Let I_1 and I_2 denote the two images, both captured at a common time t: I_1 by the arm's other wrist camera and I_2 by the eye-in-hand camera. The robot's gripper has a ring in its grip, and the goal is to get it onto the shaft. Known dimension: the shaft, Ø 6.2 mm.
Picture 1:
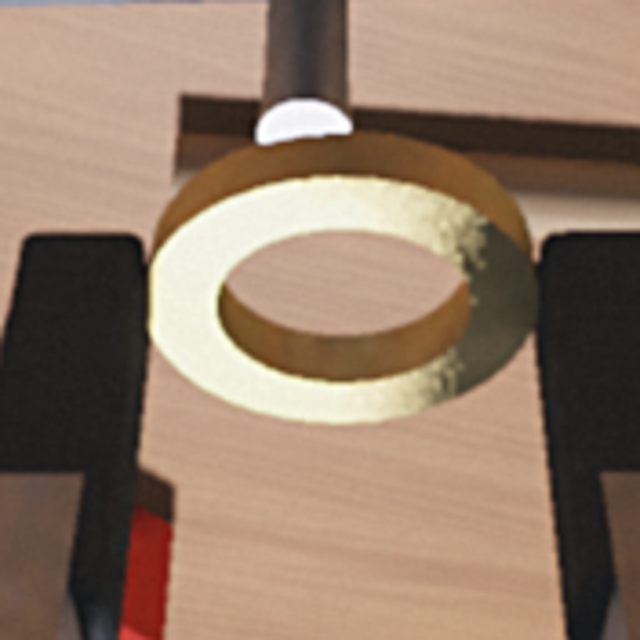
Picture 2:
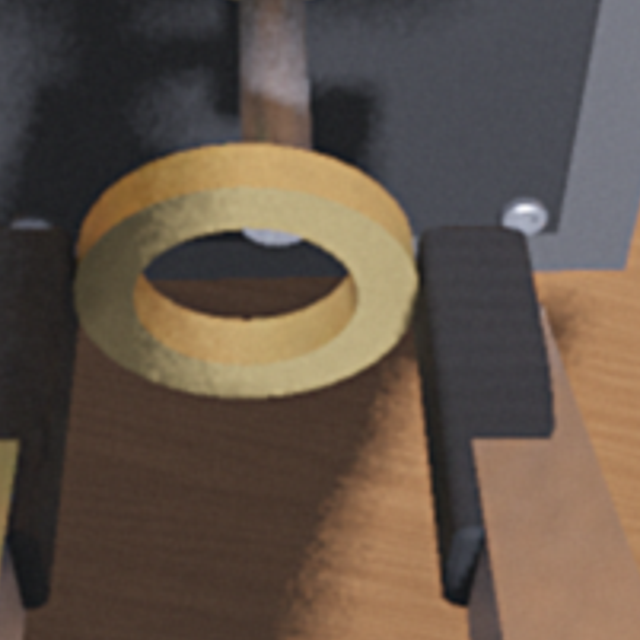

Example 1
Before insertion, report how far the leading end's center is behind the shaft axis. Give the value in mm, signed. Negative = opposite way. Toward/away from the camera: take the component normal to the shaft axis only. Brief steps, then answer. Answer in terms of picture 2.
Picture 2: leading end at (246, 255), shaft at (277, 220)
Picture 1: leading end at (342, 259), shaft at (304, 134)
Let g be the gap along the axis, d the offset away from picture 2's camera, and s the offset to the right in picture 2
s ≈ -2.5 mm
In picture 2 it looks 2.6 mm out along the axis: 0.77 g + 0.64 d + 0.01 s = 2.6
In picture 1 it looks 8.3 mm out along the axis: 0.73 g - 0.68 d + 0.03 s = 8.3
Solving: g = 7.2 mm, d = -4.6 mm
=> -4.6
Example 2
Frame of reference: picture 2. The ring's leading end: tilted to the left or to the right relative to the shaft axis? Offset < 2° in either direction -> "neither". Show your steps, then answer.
Leading end at (246, 255)
10 mm back along its center line: (246, 366)
If it were straight, that would be at (246, 365)
The difference has a component of 0.3 px to the right
At about 13.96 px/mm, that's 0.3 / 13.96 = 0.0 mm
Its tail end leans asin(0.0 / 10) = 0° that way
=> neither
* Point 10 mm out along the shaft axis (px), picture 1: (302, 248)
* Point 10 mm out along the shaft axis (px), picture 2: (279, 319)
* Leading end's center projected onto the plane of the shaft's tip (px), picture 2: (245, 184)
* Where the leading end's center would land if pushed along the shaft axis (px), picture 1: (343, 178)
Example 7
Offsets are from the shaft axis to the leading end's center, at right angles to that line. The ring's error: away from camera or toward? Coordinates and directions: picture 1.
Away from the camera.
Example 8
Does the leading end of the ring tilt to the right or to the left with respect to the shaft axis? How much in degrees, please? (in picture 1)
0°
